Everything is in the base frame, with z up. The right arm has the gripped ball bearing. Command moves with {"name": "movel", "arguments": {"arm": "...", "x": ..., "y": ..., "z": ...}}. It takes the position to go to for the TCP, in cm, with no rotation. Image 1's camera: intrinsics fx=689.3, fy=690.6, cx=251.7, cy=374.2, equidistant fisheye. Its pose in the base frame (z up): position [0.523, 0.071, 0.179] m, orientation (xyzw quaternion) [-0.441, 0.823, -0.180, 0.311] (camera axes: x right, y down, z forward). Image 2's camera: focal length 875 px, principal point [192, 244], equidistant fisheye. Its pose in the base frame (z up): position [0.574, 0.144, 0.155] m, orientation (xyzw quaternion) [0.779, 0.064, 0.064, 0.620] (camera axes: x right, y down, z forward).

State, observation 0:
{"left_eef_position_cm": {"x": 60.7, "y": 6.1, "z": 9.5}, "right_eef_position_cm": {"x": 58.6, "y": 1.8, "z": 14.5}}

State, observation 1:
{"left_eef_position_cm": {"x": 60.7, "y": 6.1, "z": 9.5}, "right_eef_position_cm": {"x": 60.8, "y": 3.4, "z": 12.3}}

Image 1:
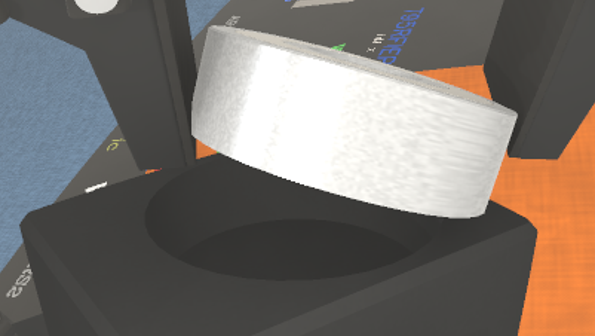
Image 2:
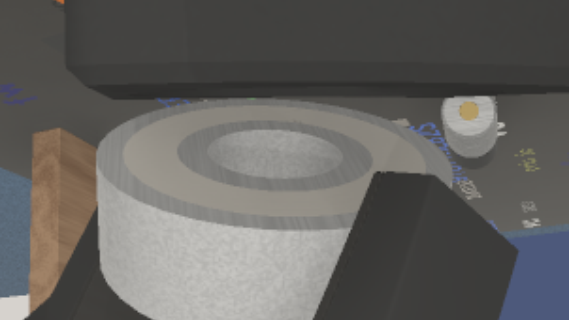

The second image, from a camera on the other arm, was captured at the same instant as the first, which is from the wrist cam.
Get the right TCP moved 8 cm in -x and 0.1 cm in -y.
{"name": "movel", "arguments": {"arm": "right", "x": 52.8, "y": 3.3, "z": 12.3}}
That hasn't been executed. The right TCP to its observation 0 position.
{"name": "movel", "arguments": {"arm": "right", "x": 58.6, "y": 1.8, "z": 14.5}}
